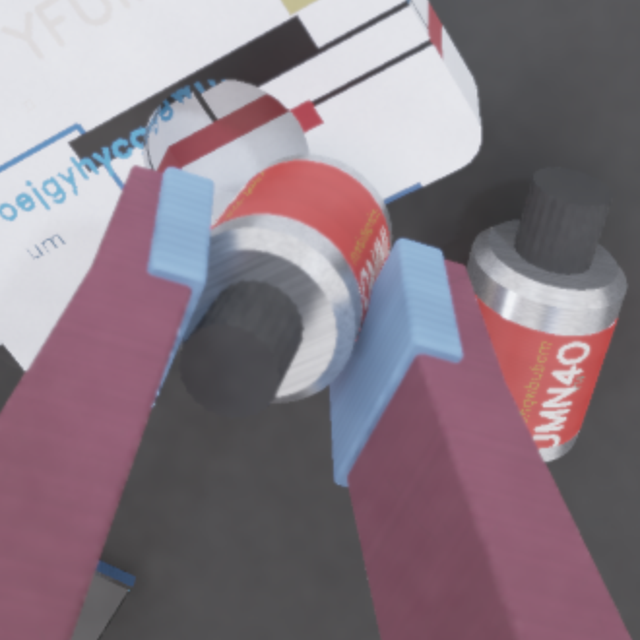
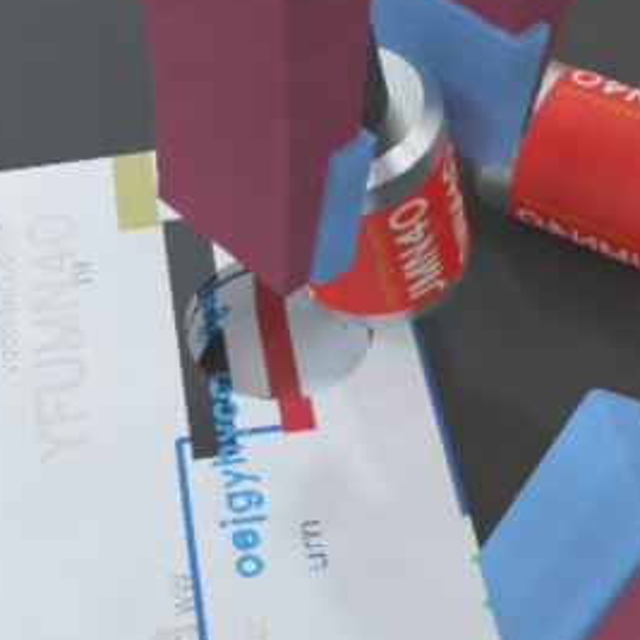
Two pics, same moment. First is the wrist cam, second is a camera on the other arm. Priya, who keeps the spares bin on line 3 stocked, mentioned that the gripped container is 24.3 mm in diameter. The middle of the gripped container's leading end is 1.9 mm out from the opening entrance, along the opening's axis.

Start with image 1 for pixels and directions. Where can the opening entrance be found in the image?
(225, 158)

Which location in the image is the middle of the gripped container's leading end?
(315, 225)

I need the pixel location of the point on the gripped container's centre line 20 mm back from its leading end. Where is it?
(282, 280)

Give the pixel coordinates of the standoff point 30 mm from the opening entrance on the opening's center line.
(187, 261)

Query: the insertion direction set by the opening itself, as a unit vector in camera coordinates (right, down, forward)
[0.11, -0.42, 0.90]

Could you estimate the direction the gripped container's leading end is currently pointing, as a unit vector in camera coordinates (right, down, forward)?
[0.24, -0.29, 0.93]

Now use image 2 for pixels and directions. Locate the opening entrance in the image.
(279, 322)

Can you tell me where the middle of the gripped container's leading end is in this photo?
(382, 261)

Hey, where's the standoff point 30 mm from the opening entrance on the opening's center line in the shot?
(268, 172)

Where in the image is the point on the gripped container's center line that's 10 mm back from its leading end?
(371, 218)

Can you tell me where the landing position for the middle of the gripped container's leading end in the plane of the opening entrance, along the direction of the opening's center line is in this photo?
(382, 270)

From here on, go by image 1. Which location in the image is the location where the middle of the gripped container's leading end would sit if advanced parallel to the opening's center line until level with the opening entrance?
(316, 219)

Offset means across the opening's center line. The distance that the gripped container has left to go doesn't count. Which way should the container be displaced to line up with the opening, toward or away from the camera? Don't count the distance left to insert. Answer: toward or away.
toward

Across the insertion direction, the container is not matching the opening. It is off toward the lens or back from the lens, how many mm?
Back from the lens, 6.1 mm.

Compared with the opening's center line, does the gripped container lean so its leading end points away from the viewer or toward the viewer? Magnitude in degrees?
away, 5°

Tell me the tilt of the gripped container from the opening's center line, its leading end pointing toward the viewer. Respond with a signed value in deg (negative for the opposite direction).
-5

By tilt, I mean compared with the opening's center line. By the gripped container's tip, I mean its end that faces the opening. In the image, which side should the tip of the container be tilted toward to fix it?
Left

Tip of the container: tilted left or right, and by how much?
Right by 9°

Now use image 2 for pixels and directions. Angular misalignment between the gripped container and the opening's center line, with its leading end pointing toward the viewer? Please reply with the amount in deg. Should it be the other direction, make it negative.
-4
